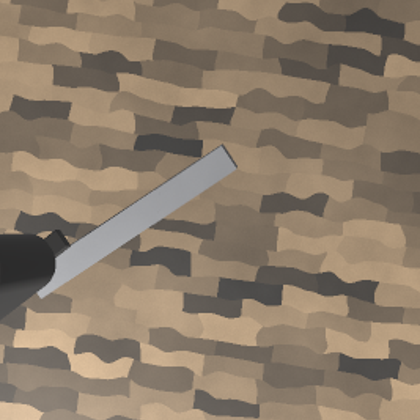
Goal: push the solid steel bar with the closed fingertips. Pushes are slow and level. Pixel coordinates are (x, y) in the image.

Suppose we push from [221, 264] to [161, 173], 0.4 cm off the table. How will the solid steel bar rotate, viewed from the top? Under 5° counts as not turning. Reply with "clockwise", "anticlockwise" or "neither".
anticlockwise

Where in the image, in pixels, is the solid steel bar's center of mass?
[134, 218]

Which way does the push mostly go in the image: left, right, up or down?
up
